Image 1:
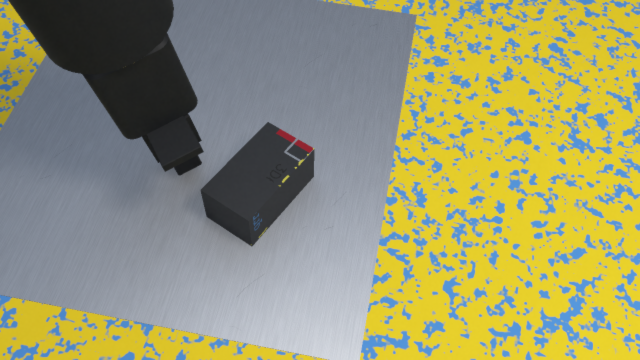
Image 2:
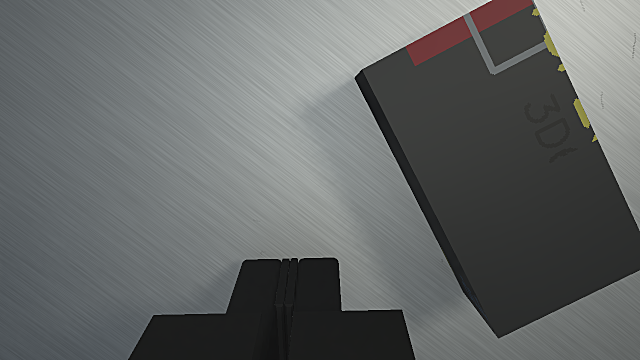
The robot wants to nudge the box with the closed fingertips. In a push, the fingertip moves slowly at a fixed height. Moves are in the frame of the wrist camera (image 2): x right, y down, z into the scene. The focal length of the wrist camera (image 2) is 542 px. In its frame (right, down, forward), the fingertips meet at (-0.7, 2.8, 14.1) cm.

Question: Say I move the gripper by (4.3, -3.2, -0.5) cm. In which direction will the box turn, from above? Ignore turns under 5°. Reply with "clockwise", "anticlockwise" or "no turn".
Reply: no turn

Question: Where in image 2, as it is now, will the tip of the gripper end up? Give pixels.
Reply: (461, 164)

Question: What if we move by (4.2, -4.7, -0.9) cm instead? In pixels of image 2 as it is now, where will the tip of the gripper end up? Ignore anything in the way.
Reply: (461, 102)

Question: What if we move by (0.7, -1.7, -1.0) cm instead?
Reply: (317, 224)

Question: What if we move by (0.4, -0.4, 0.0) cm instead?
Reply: (305, 271)

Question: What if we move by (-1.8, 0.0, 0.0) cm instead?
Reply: (222, 287)

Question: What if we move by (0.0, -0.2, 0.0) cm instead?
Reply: (291, 278)
